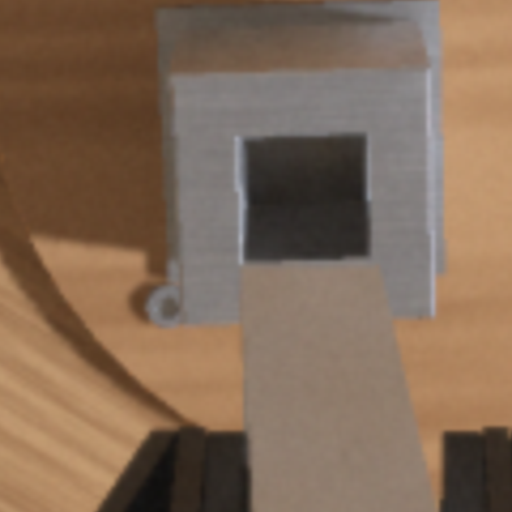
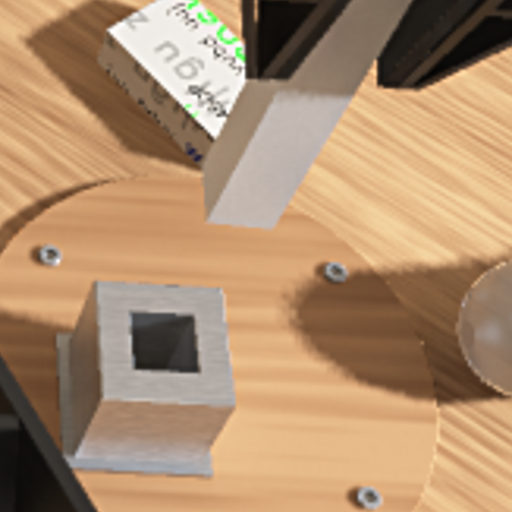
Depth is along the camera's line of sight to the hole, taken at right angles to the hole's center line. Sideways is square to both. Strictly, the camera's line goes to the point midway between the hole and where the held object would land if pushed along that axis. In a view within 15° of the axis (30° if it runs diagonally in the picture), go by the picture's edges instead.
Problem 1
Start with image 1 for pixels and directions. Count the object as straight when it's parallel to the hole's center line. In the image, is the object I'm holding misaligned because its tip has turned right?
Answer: No
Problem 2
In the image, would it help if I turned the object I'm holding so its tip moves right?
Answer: Yes
